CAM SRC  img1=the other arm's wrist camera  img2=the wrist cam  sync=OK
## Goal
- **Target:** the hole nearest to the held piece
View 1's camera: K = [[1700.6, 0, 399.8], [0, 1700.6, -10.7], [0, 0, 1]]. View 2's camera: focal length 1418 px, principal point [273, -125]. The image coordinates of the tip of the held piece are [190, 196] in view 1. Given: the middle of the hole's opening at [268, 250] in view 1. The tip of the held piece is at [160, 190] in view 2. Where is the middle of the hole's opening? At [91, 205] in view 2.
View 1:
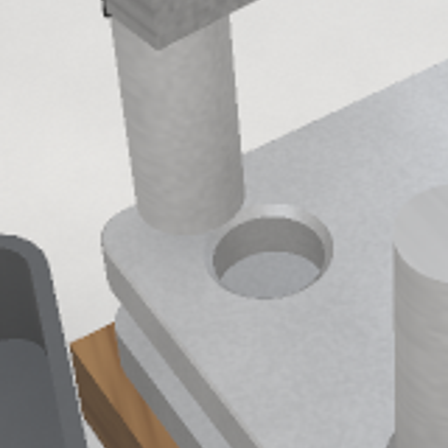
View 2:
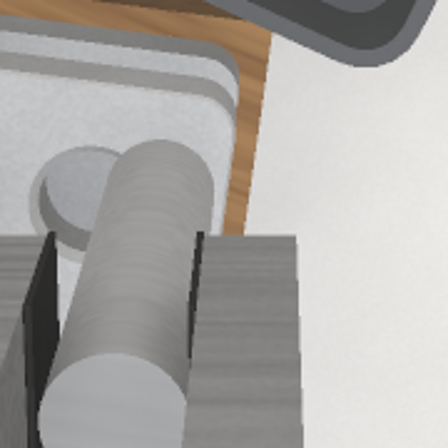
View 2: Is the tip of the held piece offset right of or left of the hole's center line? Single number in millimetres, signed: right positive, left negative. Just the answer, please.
8
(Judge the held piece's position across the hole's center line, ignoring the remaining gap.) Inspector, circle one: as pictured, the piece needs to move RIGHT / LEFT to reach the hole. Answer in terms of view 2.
Left
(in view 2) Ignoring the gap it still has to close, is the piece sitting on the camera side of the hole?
Yes
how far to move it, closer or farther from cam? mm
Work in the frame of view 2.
farther, 6 mm
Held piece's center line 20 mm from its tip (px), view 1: [176, 69]
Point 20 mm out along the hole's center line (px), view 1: [258, 127]
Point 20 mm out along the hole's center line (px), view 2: [68, 278]
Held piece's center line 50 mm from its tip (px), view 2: [115, 421]
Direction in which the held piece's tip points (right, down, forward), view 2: [0.00, -0.18, 0.98]
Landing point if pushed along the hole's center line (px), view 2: [163, 173]
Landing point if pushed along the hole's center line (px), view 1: [194, 227]
